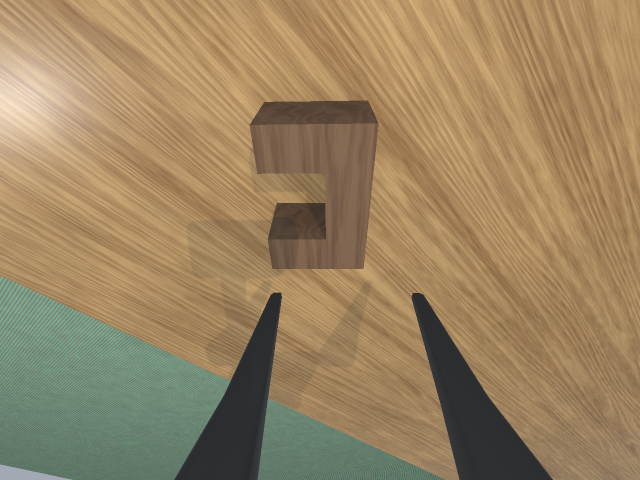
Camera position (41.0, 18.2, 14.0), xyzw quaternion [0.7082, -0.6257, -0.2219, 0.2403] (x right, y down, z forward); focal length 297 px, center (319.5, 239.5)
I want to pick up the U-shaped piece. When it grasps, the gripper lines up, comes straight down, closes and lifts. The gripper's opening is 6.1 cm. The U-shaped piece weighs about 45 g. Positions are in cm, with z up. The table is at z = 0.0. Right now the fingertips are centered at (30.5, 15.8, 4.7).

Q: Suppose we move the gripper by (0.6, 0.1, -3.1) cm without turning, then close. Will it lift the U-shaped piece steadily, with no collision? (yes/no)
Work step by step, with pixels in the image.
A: Open fingertips: (287, 243) and (400, 243)
Their height above the table: 1.6 cm
Way in: a finger hits the U-shaped piece at (283, 262).
Answer: no

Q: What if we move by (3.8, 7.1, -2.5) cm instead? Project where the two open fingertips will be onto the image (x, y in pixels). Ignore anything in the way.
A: (132, 181) and (269, 180)

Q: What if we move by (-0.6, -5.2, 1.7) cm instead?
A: (392, 344) and (529, 344)

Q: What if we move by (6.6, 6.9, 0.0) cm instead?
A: (74, 137) and (264, 136)
